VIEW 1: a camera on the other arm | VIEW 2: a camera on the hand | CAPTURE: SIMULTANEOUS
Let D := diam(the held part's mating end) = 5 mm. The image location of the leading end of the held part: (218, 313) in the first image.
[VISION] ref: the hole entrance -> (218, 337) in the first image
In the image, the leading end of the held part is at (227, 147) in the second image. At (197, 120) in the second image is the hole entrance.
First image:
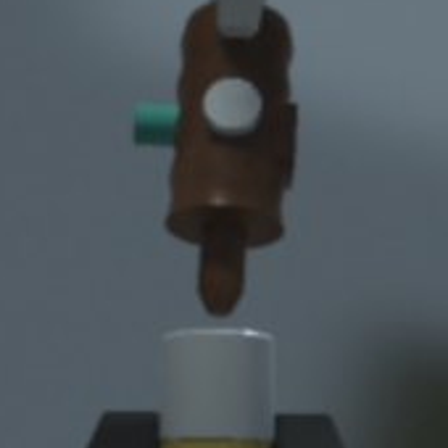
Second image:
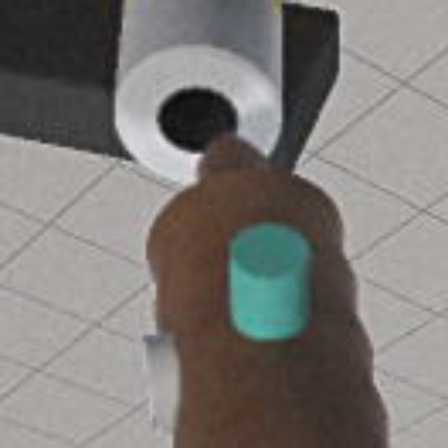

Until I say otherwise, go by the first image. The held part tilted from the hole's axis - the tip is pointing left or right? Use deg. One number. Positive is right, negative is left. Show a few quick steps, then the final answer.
Tip at (218, 313)
30 mm back along its center line: (236, 60)
If it were straight, that would be at (222, 42)
The difference has a component of 13.6 px right
At about 9.01 px/mm, that's 13.6 / 9.01 = 1.5 mm
Its rear end leans asin(1.5 / 30) = 3° that way, so its tip points left
Answer: -3

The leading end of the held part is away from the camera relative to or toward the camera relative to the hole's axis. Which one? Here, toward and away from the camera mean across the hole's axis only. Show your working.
The first image: tip at (218, 313), hole at (218, 337)
The second image: tip at (227, 147), hole at (197, 120)
Let g be the gap along the axis, d the offset away from the first image's camera, and s the offset to the right in the first image
s ≈ 0.0 mm
In the first image it looks 2.5 mm out along the axis: 0.99 g - 0.15 d = 2.5
In the second image it looks 2.1 mm across the axis (right is positive): 1.0 d + 0.07 s = 2.1
Solving: g = 2.8 mm, d = 2.1 mm
Answer: Away

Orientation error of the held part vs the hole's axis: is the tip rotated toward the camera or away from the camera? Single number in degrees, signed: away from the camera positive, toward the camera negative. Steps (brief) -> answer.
Tip at (218, 313)
30 mm back along its center line: (236, 60)
If it were straight, that would be at (222, 42)
The difference has a component of 14.4 px away from the camera
At about 3.5 px/mm, that's 14.4 / 3.5 = 4.1 mm
Its rear end leans asin(4.1 / 30) = 8° that way, so its tip points toward the camera
Answer: -8

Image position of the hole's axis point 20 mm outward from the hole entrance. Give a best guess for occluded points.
(221, 149)

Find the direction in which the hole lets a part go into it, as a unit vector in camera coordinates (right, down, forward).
[-0.01, 0.98, -0.19]

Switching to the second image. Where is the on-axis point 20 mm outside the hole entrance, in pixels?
(189, 322)

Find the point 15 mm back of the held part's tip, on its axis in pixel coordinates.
(257, 306)

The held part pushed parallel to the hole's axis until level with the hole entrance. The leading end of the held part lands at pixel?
(228, 121)

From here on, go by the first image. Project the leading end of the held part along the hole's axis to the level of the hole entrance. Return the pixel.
(218, 340)
